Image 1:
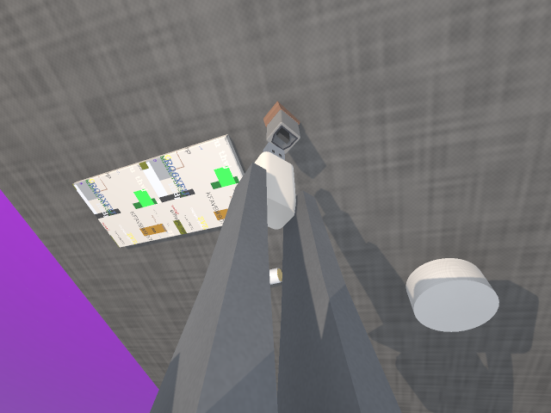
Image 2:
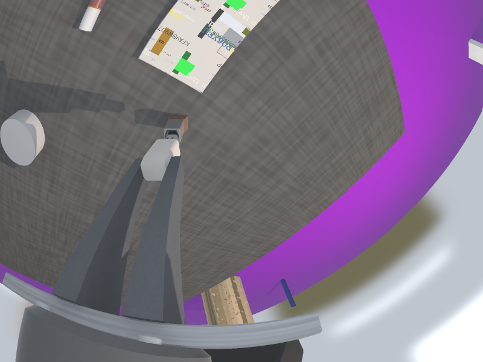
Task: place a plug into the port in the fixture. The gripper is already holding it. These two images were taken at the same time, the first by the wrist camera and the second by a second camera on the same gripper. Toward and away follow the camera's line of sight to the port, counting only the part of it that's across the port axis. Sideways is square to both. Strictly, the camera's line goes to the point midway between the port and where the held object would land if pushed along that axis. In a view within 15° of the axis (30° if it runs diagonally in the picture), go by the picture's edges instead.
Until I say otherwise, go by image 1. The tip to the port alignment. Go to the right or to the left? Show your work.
Tip at (272, 152), port at (283, 139)
Gap along the axis ≈ 12.5 mm
Pushed straight in, it lands at (272, 140)
Its miss has a component of 10.9 px to the left
Scale that way ≈ 2.13 px/mm
Offset = 10.9 / 2.13 = 5.1 mm
=> right
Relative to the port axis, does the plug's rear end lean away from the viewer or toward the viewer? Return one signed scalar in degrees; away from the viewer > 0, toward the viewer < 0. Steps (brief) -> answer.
If it were straight, the plug would be seen about 27° from end-on
It's seen about 32° from end-on
Its rear end leans 32 - 27 = 5° away from the viewer, so its tip points toward the viewer
=> +5
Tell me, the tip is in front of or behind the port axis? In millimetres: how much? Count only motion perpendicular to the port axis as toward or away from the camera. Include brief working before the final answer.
Image 1: tip at (272, 152), port at (283, 139)
Image 2: tip at (173, 139), port at (171, 135)
Let g be the gap along the axis, d the offset away from image 1's camera, and s the offset to the right in image 1
s ≈ -5.1 mm
In image 1 it looks 5.2 mm out along the axis: 0.41 g + 0.91 d + 0.04 s = 5.2
In image 2 it looks 2.1 mm out along the axis: 0.5 g - 0.37 d + 0.78 s = 2.1
Solving: g = 12.4 mm, d = 0.3 mm
=> 0.3 mm behind
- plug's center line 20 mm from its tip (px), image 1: (271, 180)
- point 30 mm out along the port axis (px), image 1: (285, 171)
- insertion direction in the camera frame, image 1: [0.00, -0.61, 0.79]
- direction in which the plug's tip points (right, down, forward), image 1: [0.00, -0.69, 0.72]
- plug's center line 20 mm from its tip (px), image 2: (164, 154)
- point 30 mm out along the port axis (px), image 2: (162, 159)
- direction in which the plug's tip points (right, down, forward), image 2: [-0.02, -0.56, 0.83]
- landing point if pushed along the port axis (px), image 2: (176, 131)
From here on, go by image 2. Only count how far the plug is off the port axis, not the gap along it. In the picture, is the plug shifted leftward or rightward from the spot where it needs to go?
It's shifted rightward.
